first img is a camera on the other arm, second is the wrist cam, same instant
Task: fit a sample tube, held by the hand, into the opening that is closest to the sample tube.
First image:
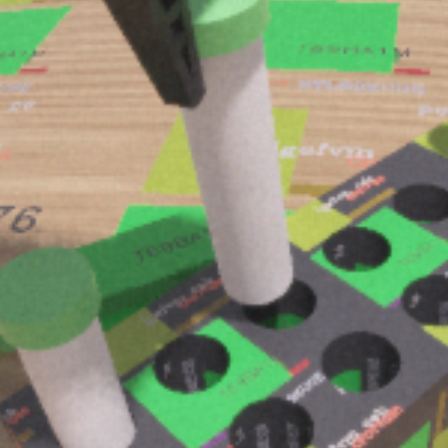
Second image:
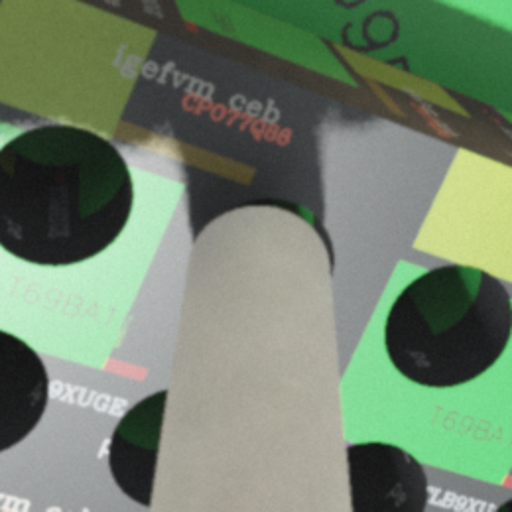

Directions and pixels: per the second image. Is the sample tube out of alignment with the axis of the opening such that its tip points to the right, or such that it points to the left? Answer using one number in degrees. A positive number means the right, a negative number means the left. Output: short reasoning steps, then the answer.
Tip at (258, 267)
30 mm back along its center line: (253, 419)
If it were straight, that would be at (307, 404)
The difference has a component of 55.8 px to the left
At about 10.7 px/mm, that's 55.8 / 10.7 = 5.2 mm
Its tail end leans asin(5.2 / 30) = 10° that way, so its tip points to the right
Answer: 10
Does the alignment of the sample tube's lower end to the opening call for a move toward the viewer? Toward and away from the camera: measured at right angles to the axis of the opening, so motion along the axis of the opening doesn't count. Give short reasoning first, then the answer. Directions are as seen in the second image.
The second image: tip at (258, 267), opening at (264, 265)
The first image: tip at (257, 278), opening at (279, 302)
Let g be the gap along the axis, d the offset away from the second image's camera, and s the offset to the right in the second image
s ≈ -0.7 mm
In the second image it looks -0.1 mm out along the axis: 0.45 g + 0.89 d = -0.1
In the first image it looks 6.2 mm out along the axis: 0.71 g - 0.11 d + 0.69 s = 6.2
Solving: g = 8.7 mm, d = -4.5 mm
Answer: no
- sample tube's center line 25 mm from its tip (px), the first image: (244, 207)
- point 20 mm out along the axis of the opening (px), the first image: (273, 239)
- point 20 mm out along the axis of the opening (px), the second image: (292, 343)
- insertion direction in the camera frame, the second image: [-0.22, -0.25, 0.94]
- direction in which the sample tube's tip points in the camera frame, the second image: [-0.05, -0.30, 0.95]
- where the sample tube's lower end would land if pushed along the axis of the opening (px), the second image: (248, 237)
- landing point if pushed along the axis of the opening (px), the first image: (260, 303)
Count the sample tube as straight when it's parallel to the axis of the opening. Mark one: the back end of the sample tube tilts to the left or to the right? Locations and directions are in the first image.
left
